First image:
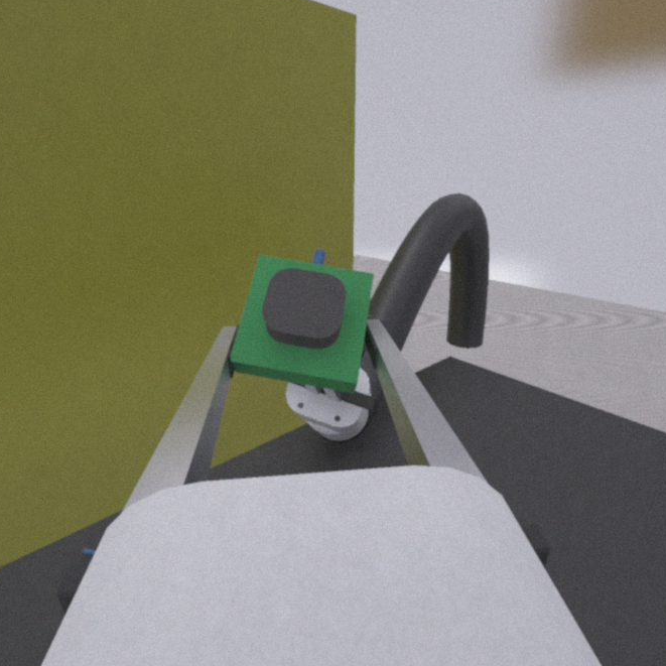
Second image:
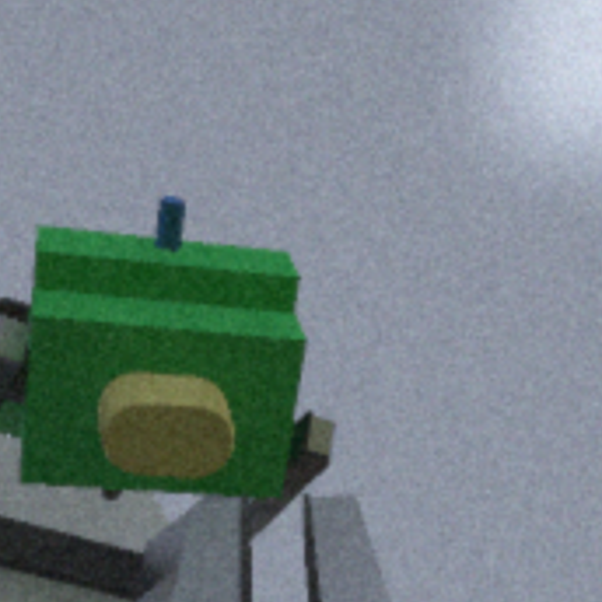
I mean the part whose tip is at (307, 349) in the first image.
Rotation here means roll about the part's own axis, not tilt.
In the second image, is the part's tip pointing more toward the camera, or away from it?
toward
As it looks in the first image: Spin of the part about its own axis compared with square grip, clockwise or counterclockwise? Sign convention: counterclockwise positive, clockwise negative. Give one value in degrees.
-14
